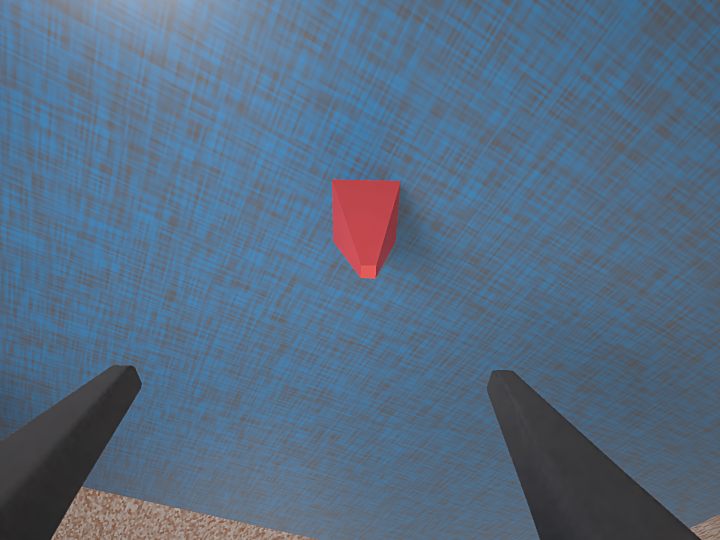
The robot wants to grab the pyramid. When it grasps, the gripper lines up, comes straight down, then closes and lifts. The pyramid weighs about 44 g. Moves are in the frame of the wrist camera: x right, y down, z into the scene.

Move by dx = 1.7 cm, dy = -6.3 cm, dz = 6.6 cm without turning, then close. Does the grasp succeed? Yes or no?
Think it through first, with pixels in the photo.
Open fingertips: [263, 195] and [472, 200]
Their height above the table: 5.2 cm
Way in: clear.
Between the pads: nothing. They close 1.6 cm to the side of it.
Answer: No

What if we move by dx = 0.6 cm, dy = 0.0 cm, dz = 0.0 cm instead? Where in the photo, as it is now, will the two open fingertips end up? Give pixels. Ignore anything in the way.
[159, 375] and [509, 380]

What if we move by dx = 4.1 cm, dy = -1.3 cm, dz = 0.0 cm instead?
[288, 329] and [636, 334]

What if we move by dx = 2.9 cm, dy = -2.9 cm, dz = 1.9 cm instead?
[263, 269] and [555, 274]

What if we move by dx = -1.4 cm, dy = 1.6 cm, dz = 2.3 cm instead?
[140, 403] and [425, 406]
